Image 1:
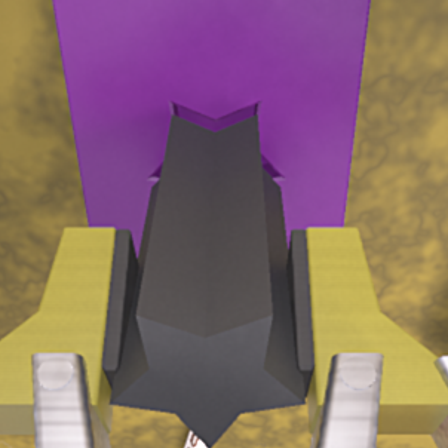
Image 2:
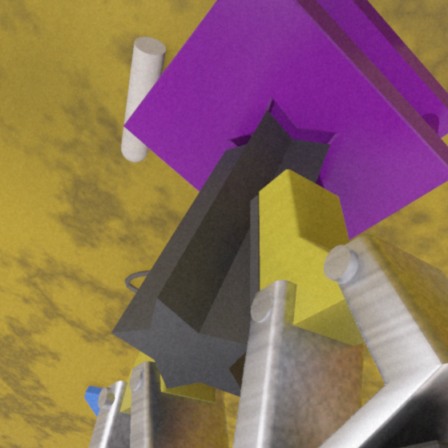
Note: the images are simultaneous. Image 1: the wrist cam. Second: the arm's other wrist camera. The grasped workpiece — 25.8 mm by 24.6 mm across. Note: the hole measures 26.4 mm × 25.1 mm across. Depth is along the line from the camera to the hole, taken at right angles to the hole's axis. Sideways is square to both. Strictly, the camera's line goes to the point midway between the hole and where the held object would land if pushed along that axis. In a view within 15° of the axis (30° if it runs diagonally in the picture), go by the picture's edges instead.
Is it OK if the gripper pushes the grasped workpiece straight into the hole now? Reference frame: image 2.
Yes. It's lined up and straight, so guide it straight in.
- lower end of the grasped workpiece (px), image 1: [215, 168]
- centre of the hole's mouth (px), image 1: [216, 158]
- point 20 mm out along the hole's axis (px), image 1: [213, 210]
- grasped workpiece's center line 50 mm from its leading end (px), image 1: [208, 338]
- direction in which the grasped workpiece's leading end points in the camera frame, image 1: [0.00, -0.63, 0.78]
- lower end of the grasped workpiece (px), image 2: [279, 163]
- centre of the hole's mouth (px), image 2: [283, 154]
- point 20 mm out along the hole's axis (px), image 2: [259, 203]
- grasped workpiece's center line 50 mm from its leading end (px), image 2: [204, 318]
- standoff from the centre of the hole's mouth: 3.9 mm
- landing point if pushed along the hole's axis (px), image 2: [283, 154]
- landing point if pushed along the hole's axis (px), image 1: [216, 159]
